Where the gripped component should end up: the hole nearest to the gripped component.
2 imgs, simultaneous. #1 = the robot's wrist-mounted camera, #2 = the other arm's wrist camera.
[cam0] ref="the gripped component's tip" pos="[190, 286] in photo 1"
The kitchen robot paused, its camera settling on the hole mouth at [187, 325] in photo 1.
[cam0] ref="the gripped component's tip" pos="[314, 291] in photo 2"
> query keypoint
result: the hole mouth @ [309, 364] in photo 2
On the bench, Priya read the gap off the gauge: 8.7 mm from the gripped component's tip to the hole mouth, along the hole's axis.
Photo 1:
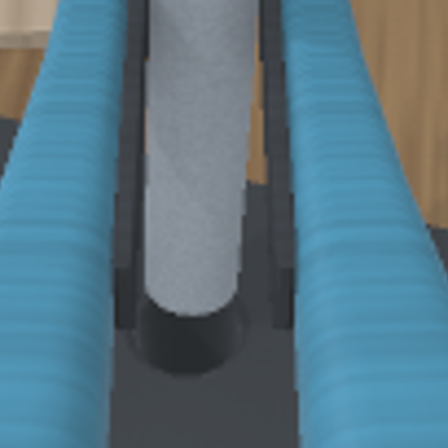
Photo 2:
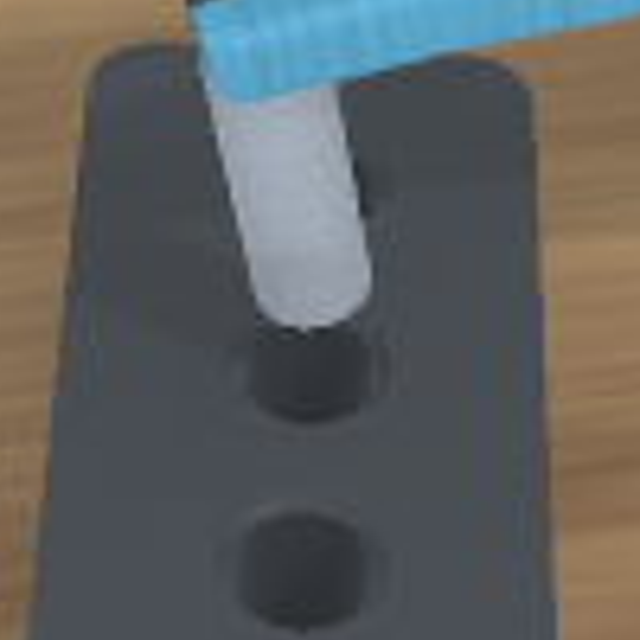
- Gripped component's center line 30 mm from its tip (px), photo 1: [200, 68]
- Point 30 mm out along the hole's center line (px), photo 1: [176, 160]
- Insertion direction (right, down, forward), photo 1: [0.02, 0.72, 0.69]
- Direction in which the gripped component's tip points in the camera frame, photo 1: [-0.04, 0.82, 0.57]
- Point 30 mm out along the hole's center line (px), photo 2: [320, 118]
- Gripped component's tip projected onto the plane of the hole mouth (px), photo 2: [311, 357]
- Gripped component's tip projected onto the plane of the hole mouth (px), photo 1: [193, 329]
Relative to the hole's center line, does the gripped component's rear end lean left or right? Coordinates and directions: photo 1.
Right
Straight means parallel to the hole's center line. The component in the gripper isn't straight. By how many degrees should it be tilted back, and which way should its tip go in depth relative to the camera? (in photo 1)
9°, tip away from the camera
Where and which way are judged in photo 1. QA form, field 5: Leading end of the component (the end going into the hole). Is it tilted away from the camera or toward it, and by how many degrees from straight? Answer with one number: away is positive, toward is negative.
-9°
